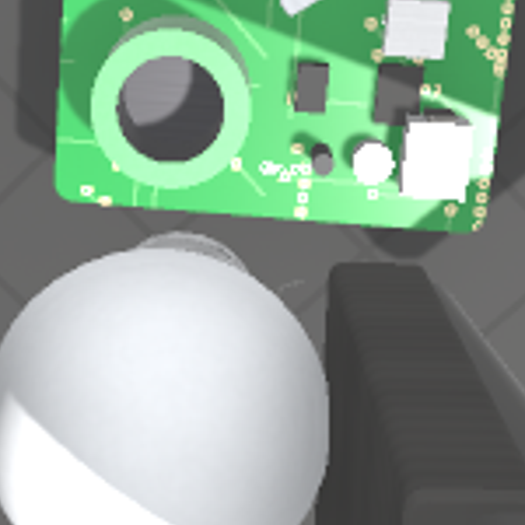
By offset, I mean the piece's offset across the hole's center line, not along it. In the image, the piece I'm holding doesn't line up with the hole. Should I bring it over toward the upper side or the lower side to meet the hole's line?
upper

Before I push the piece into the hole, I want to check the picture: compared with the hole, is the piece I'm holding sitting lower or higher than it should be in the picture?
lower

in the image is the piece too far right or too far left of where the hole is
too far right
